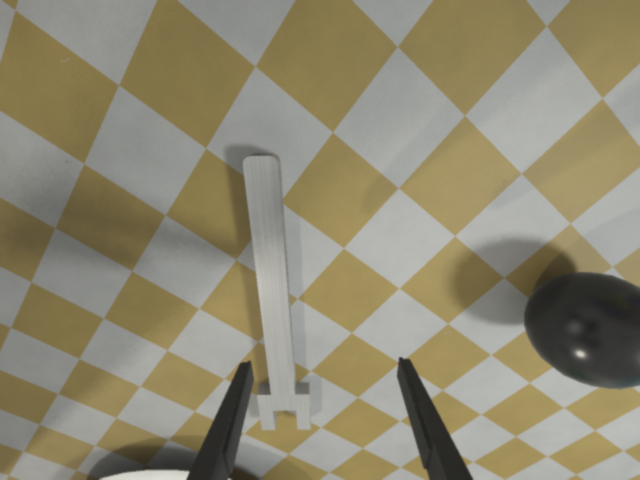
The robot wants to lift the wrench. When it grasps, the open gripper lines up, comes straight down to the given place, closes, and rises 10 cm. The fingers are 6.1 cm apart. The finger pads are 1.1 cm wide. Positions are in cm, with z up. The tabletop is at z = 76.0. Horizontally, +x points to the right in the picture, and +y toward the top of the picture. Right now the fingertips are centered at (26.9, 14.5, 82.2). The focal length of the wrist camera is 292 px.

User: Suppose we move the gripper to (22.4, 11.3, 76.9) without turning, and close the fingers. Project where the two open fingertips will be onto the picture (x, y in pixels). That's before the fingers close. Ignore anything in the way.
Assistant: (203, 338) and (299, 336)

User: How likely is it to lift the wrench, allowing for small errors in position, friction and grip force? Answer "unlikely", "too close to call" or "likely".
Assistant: too close to call
